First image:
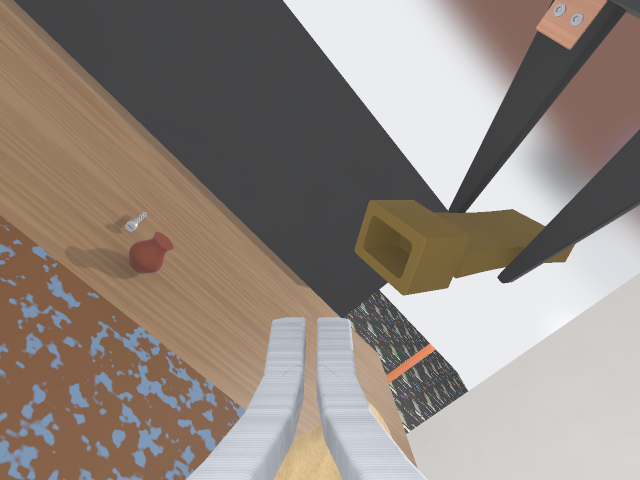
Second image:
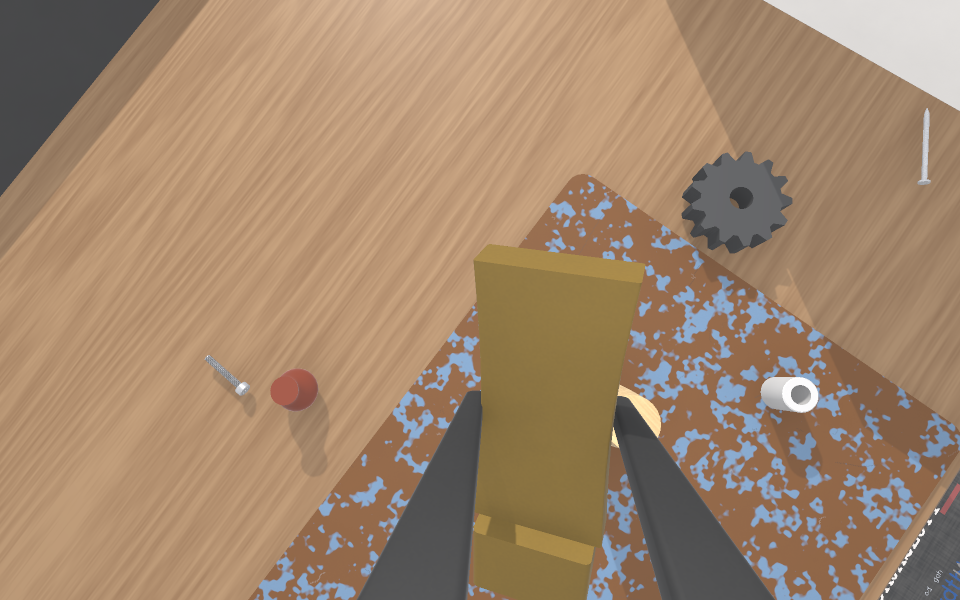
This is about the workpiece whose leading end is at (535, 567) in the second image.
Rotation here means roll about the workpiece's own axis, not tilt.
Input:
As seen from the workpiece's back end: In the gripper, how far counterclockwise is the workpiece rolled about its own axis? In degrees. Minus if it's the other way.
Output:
-16
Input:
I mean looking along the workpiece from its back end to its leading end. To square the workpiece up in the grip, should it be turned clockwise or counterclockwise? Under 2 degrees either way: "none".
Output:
counterclockwise
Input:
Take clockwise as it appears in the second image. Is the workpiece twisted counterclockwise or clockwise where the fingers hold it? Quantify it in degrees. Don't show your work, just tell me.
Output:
clockwise, 16 degrees
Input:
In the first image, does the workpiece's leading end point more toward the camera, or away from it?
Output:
toward
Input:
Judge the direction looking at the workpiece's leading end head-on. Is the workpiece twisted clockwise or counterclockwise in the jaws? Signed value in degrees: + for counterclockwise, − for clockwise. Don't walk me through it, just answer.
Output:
16
